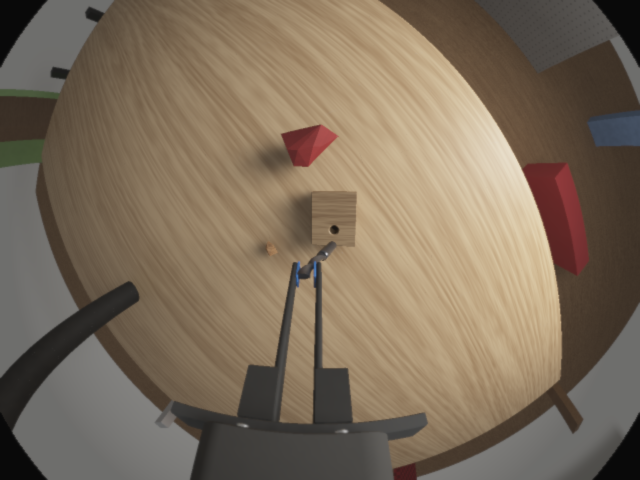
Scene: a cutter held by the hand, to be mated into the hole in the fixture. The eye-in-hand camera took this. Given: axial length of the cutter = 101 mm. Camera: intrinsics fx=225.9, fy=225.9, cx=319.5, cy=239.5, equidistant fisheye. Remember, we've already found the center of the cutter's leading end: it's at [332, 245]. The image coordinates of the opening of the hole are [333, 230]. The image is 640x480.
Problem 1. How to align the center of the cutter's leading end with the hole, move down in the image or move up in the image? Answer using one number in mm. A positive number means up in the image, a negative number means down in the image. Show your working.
Leading end at [332, 245], hole at [333, 230]
Gap along the axis ≈ 12.1 mm
Pushed straight in, it lands at [333, 242]
Its miss has a component of 12.5 px down in the image
Scale that way ≈ 0.85 px/mm
Offset = 12.5 / 0.85 = 14.7 mm
Final answer: 14.7

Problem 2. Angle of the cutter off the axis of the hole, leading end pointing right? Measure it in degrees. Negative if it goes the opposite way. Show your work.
Leading end at [332, 245]
50 mm back along its center line: [320, 257]
If it were straight, that would be at [327, 260]
The difference has a component of 6.8 px left
At about 1.11 px/mm, that's 6.8 / 1.11 = 6.1 mm
Its tail end leans asin(6.1 / 50) = 7° that way, so its leading end points right
Final answer: 7

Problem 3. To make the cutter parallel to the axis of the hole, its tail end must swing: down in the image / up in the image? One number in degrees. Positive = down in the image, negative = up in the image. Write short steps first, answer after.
Leading end at [332, 245]
50 mm back along its center line: [320, 257]
If it were straight, that would be at [327, 260]
The difference has a component of 2.7 px up in the image
At about 1.05 px/mm, that's 2.7 / 1.05 = 2.6 mm
Its tail end leans asin(2.6 / 50) = 3° that way, so its leading end points down in the image
Final answer: 3
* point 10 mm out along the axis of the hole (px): [333, 231]
